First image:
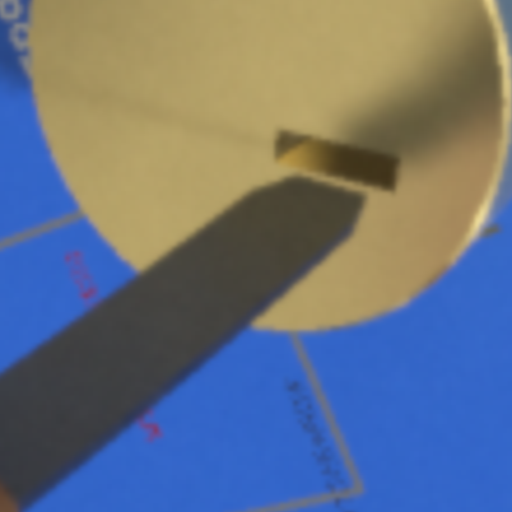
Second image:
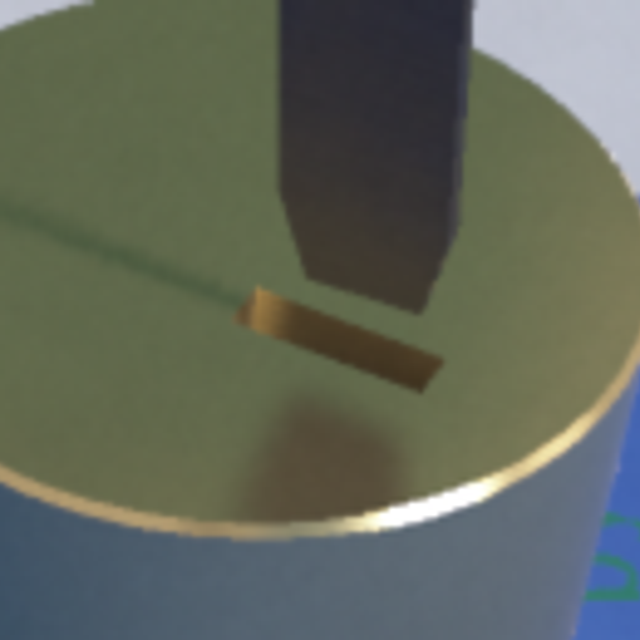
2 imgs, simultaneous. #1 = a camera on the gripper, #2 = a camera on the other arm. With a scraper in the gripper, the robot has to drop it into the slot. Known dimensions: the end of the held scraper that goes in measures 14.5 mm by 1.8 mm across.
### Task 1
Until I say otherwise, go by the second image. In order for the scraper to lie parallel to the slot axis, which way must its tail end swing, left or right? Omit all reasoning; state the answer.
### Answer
right

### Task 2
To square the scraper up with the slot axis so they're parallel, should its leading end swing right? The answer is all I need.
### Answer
no

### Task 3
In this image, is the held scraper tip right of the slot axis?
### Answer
yes

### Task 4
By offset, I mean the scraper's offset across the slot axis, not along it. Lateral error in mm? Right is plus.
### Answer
1.7 mm

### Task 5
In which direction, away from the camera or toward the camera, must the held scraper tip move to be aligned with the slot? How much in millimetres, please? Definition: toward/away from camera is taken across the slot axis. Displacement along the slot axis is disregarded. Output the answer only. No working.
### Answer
away, 1.8 mm

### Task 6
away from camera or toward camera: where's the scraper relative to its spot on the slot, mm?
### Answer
toward camera, 1.8 mm

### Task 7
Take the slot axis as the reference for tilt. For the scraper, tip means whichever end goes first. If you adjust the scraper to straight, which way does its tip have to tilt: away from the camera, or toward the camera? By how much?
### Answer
Toward the camera, 4 degrees

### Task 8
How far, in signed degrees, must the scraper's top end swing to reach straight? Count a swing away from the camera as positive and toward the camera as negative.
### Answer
+4°

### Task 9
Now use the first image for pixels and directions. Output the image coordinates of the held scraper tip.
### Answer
(331,187)

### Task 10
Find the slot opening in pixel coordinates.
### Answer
(335,160)

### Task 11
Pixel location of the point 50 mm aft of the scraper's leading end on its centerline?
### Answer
(99,372)

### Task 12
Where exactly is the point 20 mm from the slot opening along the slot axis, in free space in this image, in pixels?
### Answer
(268,211)

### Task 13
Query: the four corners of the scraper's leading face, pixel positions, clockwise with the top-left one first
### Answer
(296,173), (367,193), (366,200), (296,180)

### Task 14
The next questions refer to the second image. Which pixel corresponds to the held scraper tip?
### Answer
(365,293)

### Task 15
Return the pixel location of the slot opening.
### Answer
(337,339)

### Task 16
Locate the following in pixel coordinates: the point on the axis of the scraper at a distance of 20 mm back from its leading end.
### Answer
(372,76)

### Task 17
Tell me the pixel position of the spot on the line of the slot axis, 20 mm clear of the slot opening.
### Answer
(365,125)

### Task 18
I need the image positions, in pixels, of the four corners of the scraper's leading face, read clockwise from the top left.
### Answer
(311,271), (425,308), (420,315), (305,278)

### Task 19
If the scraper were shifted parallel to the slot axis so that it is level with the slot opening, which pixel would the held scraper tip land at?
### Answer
(356,356)

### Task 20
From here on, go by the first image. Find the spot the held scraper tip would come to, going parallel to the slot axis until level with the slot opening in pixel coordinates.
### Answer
(350,171)

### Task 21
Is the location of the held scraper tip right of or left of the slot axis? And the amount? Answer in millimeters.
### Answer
right, 2.3 mm

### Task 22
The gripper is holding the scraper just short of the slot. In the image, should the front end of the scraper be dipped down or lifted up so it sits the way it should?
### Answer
down

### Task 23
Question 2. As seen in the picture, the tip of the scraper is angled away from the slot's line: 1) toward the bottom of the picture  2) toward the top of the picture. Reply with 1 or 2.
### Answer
2
